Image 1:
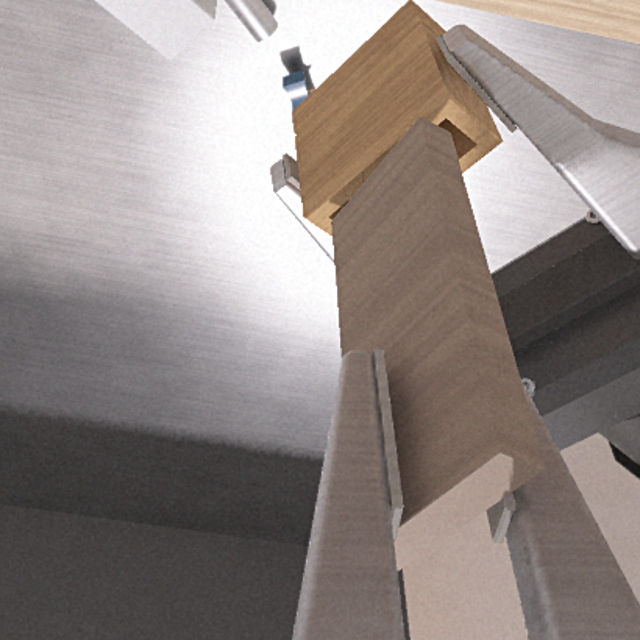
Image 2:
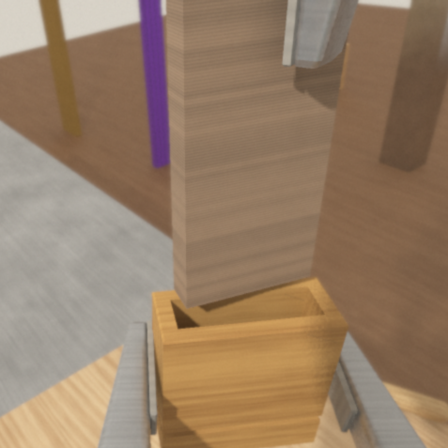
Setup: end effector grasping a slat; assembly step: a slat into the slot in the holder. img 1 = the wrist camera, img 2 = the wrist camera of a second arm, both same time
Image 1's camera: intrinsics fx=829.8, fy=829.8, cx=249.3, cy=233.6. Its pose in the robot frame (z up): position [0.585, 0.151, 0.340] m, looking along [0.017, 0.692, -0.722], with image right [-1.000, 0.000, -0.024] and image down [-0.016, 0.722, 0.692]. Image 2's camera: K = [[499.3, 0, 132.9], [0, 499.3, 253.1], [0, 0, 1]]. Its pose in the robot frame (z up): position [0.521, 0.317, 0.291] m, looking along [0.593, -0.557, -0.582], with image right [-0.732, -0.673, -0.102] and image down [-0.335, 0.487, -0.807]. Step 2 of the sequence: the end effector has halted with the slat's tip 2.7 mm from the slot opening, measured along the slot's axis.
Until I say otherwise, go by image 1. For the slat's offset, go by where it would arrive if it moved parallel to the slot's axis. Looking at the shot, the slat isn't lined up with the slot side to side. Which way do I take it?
Right
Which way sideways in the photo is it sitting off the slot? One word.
left
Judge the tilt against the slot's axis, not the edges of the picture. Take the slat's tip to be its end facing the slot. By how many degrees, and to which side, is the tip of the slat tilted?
2.8° to the right
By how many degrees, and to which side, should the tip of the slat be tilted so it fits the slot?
2.8° to the left
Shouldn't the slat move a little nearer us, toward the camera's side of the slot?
No
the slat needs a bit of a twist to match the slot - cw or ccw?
cw
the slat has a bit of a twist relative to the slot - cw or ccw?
ccw
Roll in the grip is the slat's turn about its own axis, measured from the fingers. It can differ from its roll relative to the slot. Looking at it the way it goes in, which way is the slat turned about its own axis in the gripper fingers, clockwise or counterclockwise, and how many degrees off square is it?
30.0° clockwise
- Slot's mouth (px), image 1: [400, 182]
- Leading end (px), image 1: [388, 178]
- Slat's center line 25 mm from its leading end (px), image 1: [404, 273]
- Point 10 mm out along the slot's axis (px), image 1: [409, 216]
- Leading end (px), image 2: [242, 283]
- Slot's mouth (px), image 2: [245, 307]
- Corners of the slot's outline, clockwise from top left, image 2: [170, 299], [307, 286], [325, 314], [177, 329]
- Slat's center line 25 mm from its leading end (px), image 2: [249, 171]
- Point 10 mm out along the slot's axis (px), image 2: [251, 267]
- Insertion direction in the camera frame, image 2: [0.03, 0.81, 0.58]
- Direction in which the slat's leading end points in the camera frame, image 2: [0.07, 0.83, 0.55]
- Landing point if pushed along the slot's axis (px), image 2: [240, 293]
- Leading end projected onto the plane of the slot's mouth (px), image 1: [385, 169]
